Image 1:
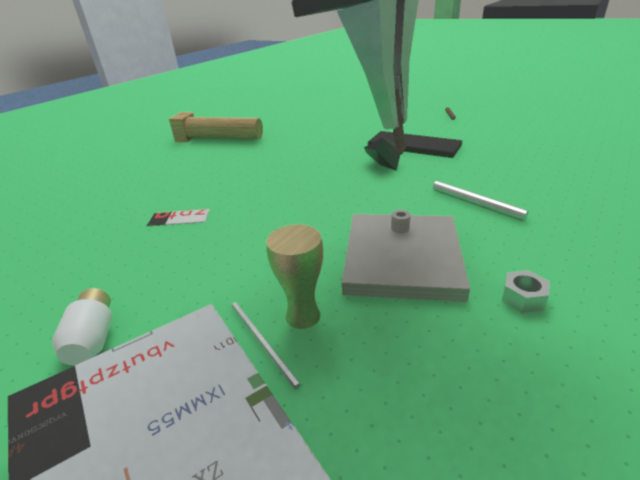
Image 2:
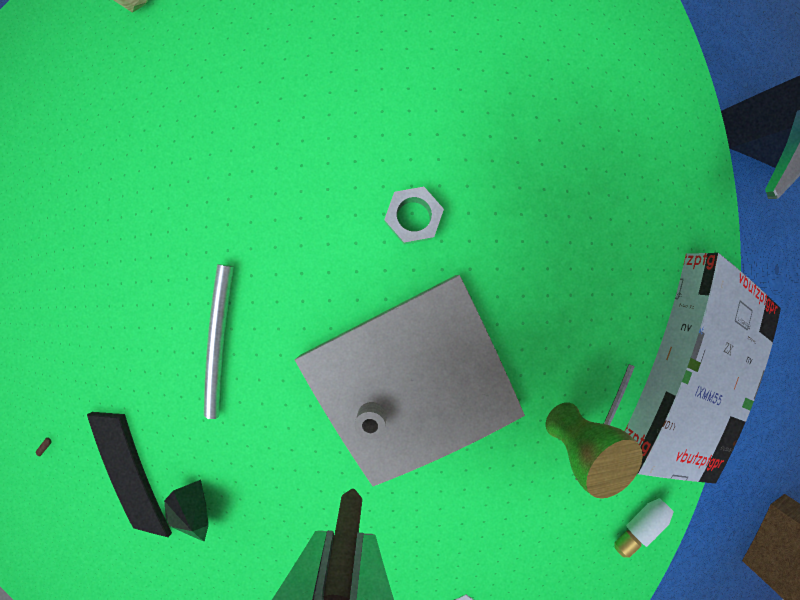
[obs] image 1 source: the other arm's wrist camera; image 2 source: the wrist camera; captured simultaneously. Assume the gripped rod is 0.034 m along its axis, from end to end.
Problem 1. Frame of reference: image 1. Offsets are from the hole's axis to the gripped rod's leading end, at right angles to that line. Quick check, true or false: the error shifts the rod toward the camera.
False

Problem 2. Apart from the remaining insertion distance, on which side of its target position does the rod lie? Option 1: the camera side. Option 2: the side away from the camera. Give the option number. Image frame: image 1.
2

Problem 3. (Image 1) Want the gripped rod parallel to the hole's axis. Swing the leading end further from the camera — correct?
Yes
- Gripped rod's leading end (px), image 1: [401, 154]
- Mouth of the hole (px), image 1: [401, 214]
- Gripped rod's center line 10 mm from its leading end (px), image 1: [399, 136]
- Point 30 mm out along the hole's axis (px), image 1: [403, 168]
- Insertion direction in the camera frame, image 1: [0.06, 0.83, 0.56]
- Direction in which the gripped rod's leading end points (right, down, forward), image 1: [0.21, 0.87, 0.45]
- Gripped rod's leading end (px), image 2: [353, 490]
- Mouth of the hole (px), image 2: [370, 426]
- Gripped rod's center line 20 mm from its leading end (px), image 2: [344, 548]
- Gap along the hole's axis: 37.2 mm
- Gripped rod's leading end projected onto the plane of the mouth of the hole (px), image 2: [365, 432]
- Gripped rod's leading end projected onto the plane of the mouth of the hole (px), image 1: [398, 211]
